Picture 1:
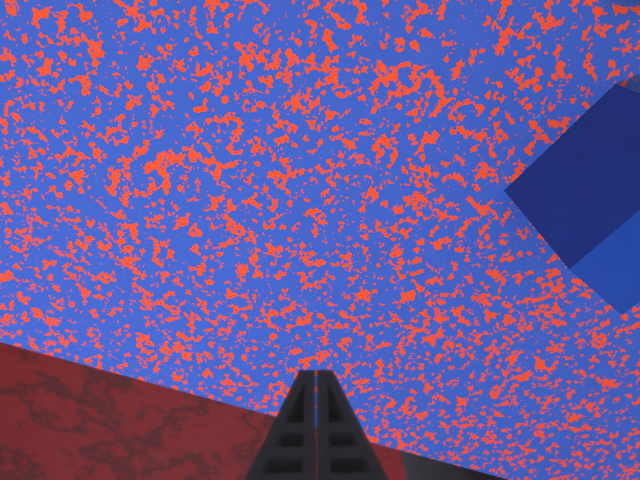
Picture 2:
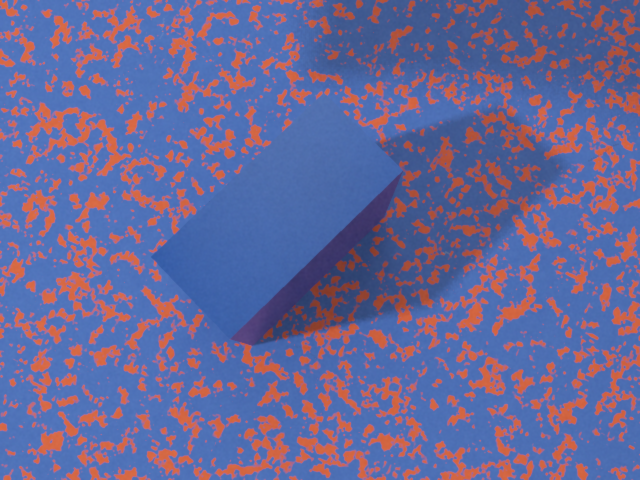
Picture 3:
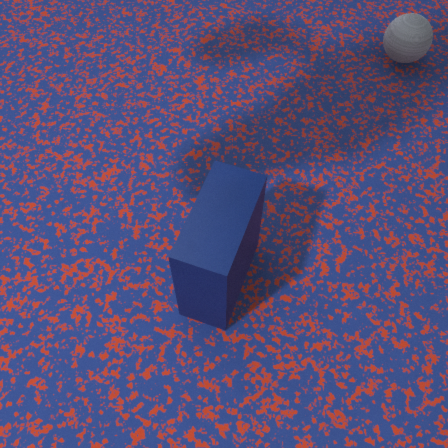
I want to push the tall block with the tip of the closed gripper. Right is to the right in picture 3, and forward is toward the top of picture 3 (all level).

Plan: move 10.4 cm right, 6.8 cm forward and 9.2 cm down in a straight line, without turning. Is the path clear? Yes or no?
Yes
